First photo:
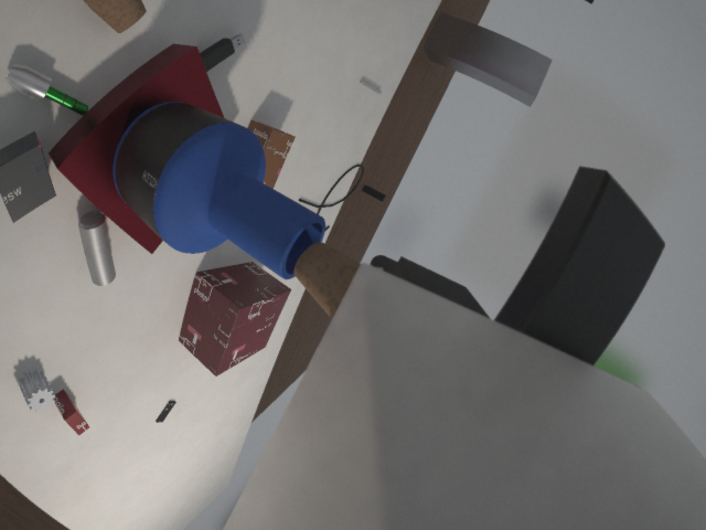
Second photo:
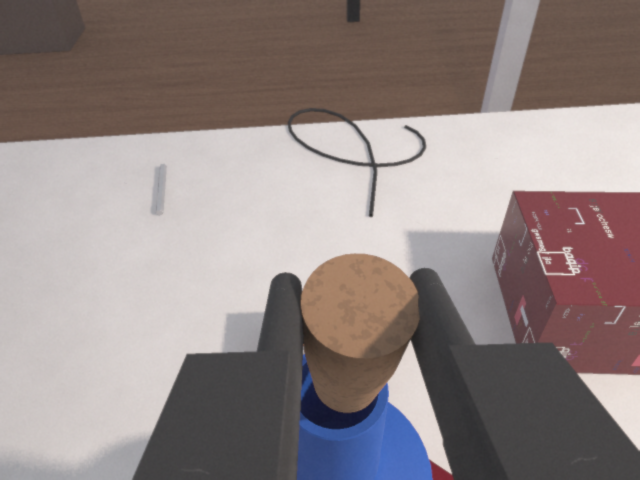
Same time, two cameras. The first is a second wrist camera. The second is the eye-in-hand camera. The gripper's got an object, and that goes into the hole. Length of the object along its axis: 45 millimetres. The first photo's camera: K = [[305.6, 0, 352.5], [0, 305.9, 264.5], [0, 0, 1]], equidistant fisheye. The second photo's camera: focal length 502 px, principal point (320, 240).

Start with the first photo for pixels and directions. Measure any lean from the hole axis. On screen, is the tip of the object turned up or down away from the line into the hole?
up
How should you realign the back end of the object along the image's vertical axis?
Tilt it up
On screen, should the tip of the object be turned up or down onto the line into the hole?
down
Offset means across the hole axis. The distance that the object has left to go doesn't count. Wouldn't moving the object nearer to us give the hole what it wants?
Yes
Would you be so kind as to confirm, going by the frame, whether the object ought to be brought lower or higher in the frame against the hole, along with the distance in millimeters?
Higher, 2.8 mm
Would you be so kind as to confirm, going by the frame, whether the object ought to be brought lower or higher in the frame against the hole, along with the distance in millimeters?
Higher, 2.8 mm
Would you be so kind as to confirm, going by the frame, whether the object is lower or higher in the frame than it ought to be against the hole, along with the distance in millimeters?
Lower, 2.8 mm
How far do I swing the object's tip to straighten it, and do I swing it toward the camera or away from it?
8°, toward the camera
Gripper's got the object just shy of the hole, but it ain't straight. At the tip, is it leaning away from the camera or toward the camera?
Away
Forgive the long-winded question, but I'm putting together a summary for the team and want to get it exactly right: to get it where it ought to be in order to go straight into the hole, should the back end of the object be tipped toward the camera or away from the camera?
Away
